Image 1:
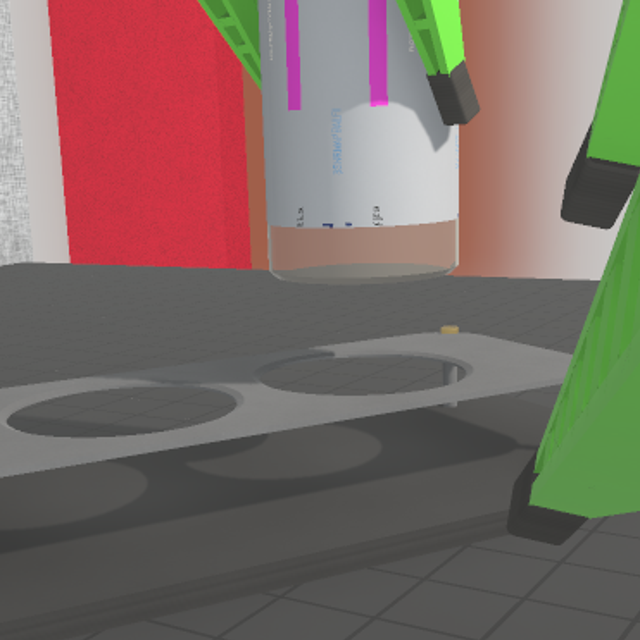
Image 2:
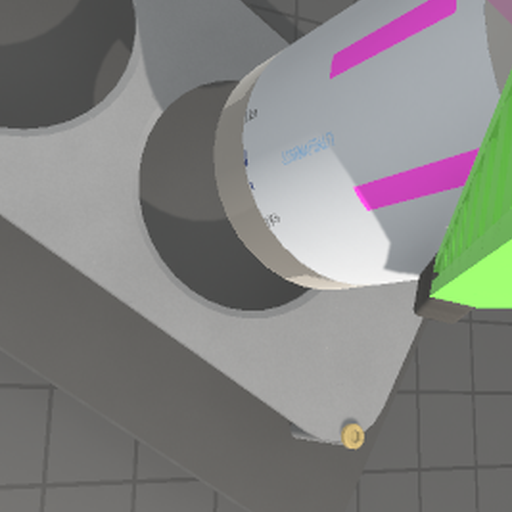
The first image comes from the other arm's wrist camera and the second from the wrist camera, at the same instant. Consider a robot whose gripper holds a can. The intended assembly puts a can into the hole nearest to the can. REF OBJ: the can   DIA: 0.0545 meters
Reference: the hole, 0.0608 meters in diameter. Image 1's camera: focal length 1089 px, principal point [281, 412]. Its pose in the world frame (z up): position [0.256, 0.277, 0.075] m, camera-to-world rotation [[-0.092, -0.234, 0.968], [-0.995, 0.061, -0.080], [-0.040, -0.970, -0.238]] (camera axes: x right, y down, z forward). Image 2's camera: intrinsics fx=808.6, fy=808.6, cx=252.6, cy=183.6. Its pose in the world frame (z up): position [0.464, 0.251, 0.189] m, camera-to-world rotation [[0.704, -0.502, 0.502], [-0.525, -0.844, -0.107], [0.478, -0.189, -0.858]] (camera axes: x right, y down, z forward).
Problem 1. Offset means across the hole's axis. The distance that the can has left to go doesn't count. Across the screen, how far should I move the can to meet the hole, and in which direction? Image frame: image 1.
1 mm to the left

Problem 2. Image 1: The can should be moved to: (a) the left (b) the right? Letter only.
a

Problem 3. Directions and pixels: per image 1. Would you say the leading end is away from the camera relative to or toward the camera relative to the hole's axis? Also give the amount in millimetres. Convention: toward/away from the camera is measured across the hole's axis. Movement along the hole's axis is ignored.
2 mm away

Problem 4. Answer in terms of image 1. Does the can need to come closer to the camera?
Yes.
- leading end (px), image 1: [363, 272]
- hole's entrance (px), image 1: [362, 370]
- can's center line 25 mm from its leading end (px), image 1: [361, 184]
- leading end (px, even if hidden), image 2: [317, 170]
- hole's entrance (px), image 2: [250, 191]
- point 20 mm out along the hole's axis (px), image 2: [291, 176]
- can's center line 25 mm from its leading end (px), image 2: [384, 146]
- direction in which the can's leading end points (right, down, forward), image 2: [-0.48, 0.19, 0.86]
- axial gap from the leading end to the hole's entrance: 29 mm
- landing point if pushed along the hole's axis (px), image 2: [257, 193]
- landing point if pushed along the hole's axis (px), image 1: [365, 369]

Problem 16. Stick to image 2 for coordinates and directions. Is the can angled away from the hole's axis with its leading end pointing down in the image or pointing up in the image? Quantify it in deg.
0°
